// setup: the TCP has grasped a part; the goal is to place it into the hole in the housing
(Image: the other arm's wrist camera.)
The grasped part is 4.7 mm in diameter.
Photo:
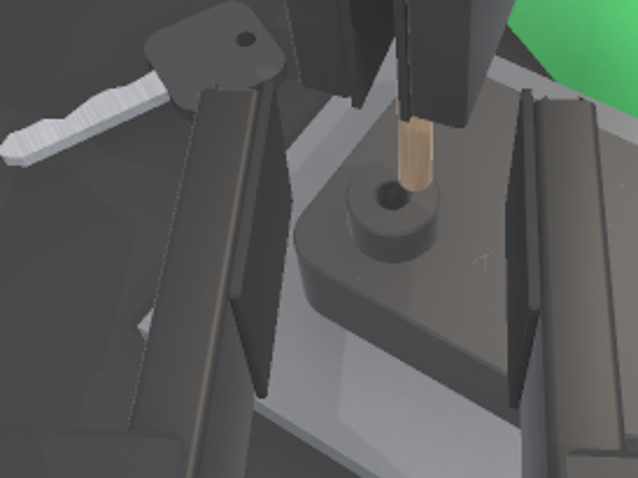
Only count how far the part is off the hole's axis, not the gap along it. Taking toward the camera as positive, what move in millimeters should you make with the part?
-2.3 mm
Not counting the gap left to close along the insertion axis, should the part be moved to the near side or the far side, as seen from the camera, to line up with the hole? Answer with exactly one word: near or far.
far
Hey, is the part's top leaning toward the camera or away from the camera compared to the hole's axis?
away
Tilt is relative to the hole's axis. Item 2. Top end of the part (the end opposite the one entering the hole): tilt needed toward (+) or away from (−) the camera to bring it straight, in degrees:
5°
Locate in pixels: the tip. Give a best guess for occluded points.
(415, 180)
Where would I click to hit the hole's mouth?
(392, 194)
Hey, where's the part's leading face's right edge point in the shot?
(428, 180)
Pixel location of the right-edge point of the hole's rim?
(409, 194)
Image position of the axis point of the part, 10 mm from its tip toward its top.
(415, 132)
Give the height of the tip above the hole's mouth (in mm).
6.7
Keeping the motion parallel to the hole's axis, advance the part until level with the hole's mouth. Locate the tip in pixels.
(415, 206)
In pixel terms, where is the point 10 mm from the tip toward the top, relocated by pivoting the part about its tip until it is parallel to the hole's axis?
(414, 137)
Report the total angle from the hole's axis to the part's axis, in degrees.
5
